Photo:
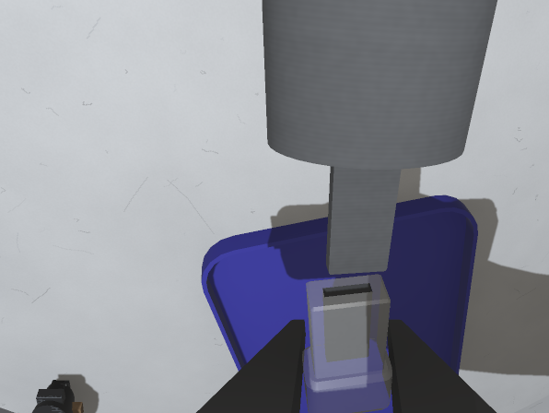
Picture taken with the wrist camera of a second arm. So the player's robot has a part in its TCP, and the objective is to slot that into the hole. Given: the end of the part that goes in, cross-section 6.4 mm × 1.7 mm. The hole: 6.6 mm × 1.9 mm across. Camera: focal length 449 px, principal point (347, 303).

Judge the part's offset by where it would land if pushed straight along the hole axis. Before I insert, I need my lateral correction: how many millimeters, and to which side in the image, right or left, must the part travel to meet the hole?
1.0 mm, left

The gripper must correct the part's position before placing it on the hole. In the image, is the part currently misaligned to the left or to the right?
To the right

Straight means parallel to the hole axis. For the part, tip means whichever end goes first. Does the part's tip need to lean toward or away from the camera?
It needs to lean away from the camera.

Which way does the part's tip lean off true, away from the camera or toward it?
Toward

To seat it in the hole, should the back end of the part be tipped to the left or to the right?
left

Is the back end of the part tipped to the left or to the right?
right

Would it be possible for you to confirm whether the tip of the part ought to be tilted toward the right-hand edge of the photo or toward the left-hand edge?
It ought to be tilted toward the right-hand edge.

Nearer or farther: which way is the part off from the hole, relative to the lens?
Nearer
